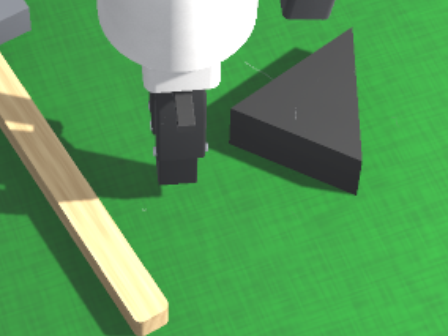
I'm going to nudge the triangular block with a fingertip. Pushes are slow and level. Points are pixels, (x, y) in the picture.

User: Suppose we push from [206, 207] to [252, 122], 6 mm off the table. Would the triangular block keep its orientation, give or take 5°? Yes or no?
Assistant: No
